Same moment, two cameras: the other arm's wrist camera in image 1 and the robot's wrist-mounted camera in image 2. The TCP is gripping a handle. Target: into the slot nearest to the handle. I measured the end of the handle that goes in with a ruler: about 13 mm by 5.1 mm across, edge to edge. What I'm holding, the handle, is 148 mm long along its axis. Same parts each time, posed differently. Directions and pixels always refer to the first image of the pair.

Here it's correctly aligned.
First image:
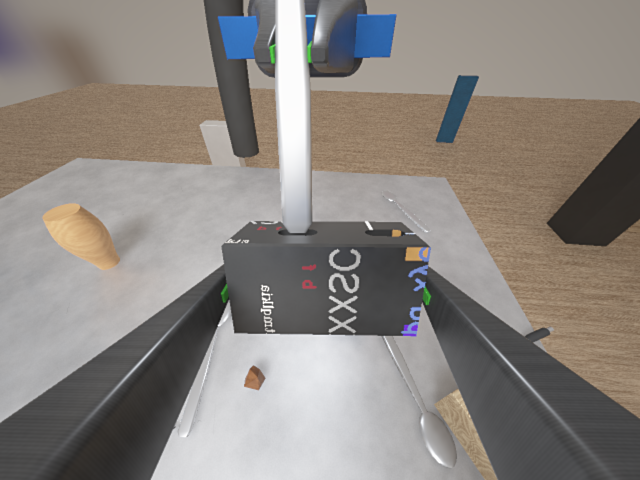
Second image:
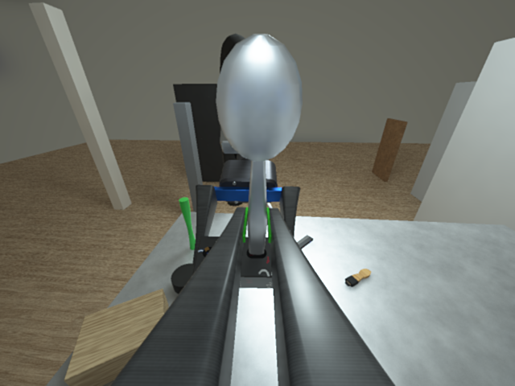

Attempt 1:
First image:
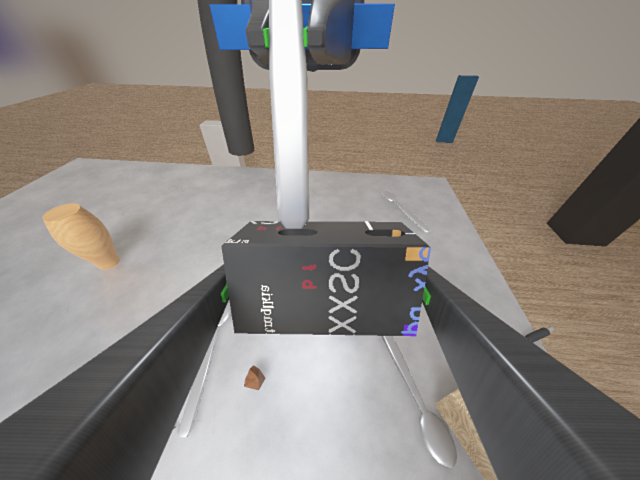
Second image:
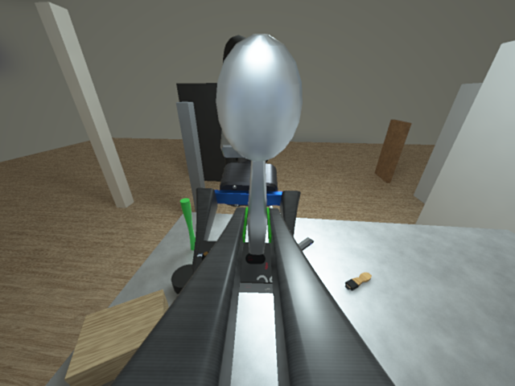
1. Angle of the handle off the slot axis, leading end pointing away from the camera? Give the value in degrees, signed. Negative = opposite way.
0
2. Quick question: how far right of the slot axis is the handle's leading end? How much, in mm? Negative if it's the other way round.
-1.4
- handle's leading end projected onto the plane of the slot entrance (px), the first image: [294, 234]
